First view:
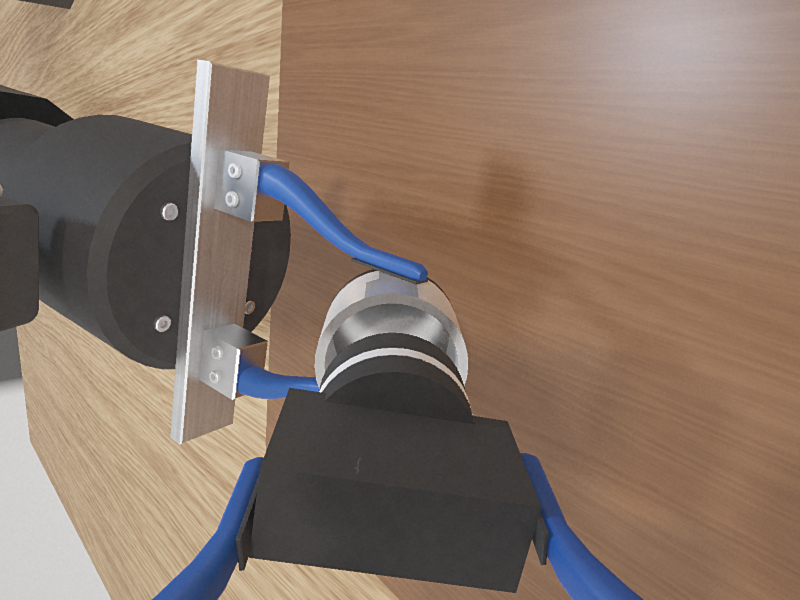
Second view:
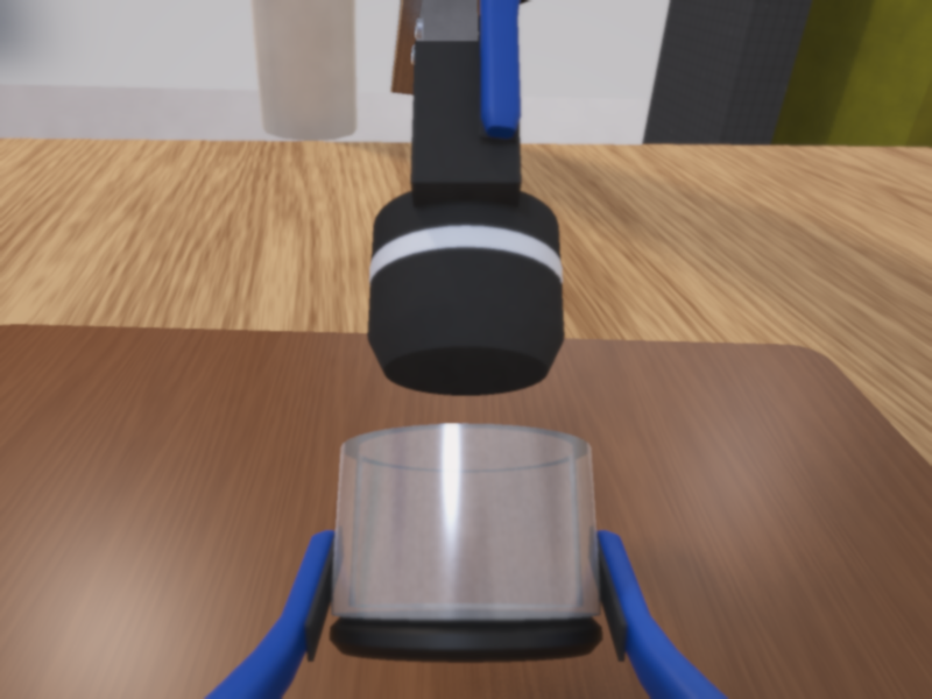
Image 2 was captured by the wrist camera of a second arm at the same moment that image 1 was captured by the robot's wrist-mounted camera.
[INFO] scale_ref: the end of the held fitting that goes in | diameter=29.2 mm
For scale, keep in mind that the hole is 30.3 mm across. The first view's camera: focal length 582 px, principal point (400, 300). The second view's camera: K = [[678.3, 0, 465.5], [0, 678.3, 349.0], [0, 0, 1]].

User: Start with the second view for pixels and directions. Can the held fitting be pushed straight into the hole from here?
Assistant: Yes. It's lined up and straight, so push it straight in.
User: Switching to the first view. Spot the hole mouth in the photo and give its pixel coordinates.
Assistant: (391, 367)
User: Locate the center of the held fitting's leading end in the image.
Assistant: (391, 389)
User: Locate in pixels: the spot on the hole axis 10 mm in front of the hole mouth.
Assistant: (391, 386)
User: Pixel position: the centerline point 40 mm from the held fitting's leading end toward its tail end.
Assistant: (393, 515)
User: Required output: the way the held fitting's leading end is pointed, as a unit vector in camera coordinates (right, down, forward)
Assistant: [-0.02, -0.30, 0.95]
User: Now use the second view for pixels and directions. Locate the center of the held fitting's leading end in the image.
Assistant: (465, 374)
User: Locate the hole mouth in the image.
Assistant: (466, 452)
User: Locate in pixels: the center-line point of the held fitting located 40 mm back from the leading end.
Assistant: (465, 144)
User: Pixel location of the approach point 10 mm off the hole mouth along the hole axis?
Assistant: (466, 384)
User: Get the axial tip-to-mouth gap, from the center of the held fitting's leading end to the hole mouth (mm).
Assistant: 11.5 mm
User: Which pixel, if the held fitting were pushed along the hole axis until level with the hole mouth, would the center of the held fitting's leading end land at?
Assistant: (465, 452)
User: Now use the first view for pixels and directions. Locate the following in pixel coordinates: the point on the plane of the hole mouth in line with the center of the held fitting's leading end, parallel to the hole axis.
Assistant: (391, 367)
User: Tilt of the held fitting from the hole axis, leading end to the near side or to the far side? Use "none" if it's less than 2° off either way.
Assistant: none
